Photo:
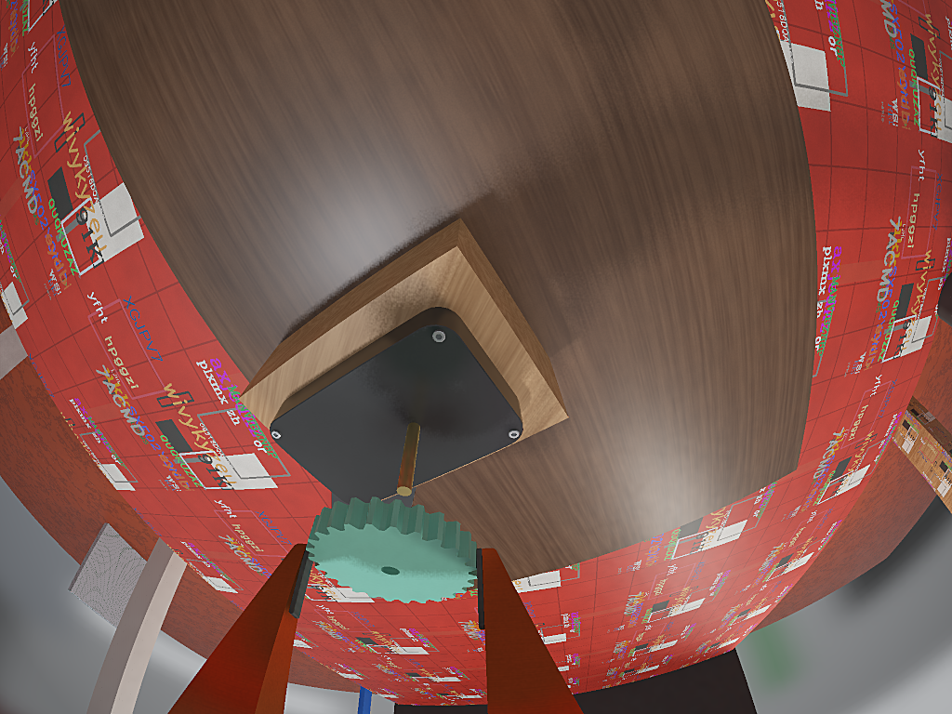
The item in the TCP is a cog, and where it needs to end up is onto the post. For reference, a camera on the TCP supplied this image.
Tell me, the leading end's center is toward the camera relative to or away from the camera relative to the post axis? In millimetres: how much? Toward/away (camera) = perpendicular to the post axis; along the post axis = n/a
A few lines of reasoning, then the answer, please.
Leading end at (394, 546), post at (404, 491)
Gap along the axis ≈ 24.0 mm
Pushed straight on, it lands at (402, 485)
Its miss has a component of 5.9 px toward the camera
Scale that way ≈ 1.89 px/mm
Offset = 5.9 / 1.89 = 3.1 mm
Answer: 3.1 mm toward

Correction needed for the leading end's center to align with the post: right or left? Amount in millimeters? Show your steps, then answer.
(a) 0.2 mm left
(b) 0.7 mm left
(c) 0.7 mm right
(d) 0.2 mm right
Leading end at (394, 546), post at (404, 491)
Gap along the axis ≈ 24.0 mm
Pushed straight on, it lands at (402, 485)
Its miss has a component of 2.0 px left
Scale that way ≈ 3.03 px/mm
Offset = 2.0 / 3.03 = 0.7 mm
Answer: c

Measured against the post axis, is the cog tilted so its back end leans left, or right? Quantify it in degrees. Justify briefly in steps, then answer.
Leading end at (394, 546)
10 mm back along its center line: (389, 576)
If it were straight, that would be at (390, 576)
The difference has a component of 0.8 px left
At about 3.68 px/mm, that's 0.8 / 3.68 = 0.2 mm
Its back end leans asin(0.2 / 10) = 1° that way, so its leading end points right
Answer: 1° left

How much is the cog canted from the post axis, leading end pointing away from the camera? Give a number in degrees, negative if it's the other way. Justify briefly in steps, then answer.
If it were straight, the cog would be seen about 59° from end-on
It's seen about 61° from end-on
Its back end leans 61 - 59 = 2° away from the camera, so its leading end points toward the camera
Answer: -2
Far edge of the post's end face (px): (403, 495)
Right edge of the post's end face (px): (411, 492)
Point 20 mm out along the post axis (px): (397, 541)
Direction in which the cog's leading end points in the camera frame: [0.00, -0.54, 0.84]
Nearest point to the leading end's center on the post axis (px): (395, 552)
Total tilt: 2°
